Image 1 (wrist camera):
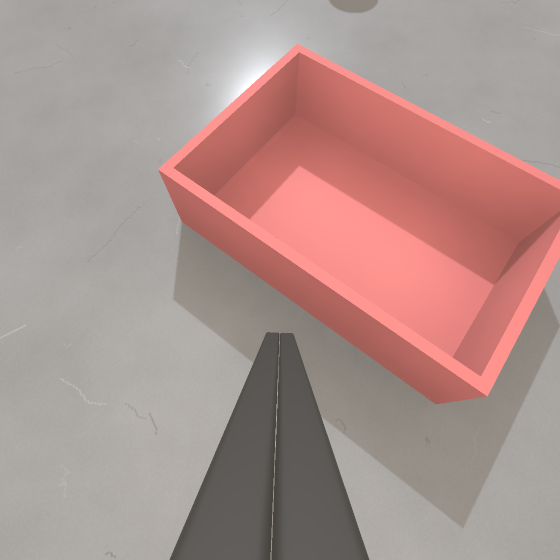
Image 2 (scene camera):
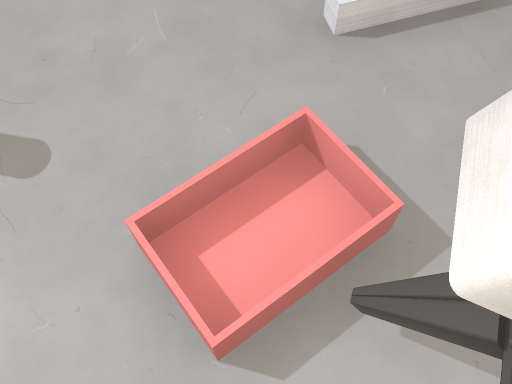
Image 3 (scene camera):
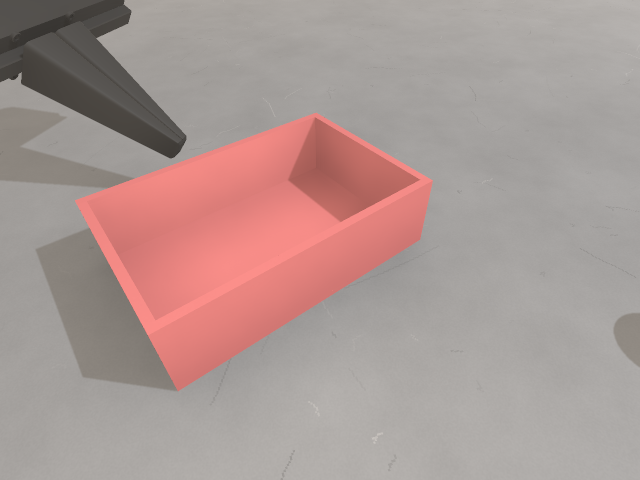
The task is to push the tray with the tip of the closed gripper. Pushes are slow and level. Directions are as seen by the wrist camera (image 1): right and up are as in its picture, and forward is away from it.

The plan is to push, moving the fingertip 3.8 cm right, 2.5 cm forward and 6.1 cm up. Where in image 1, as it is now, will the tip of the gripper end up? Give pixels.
(375, 180)

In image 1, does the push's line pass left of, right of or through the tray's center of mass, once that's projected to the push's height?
Through it

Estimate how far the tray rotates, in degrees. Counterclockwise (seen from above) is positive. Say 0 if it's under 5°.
0
